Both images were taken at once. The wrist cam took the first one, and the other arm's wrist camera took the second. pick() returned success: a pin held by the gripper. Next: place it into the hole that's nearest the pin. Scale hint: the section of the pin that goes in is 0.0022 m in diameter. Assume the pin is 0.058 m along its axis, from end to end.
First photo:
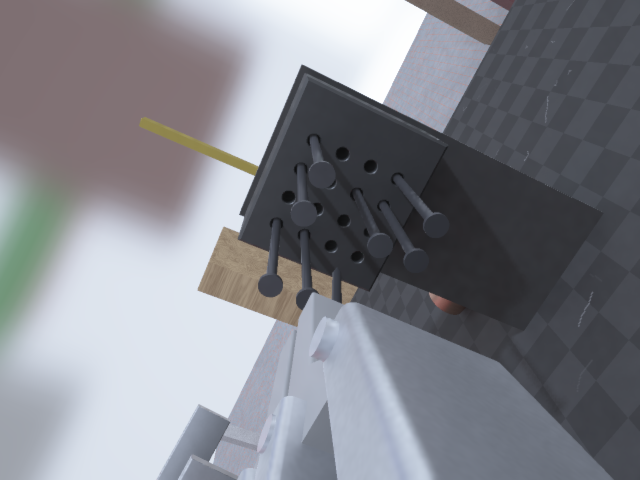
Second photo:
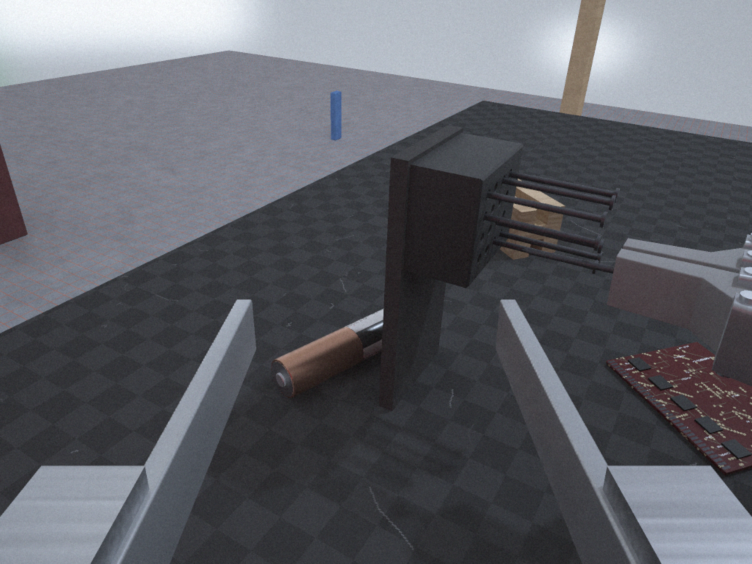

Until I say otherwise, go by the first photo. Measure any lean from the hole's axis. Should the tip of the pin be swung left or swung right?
It should be swung left.
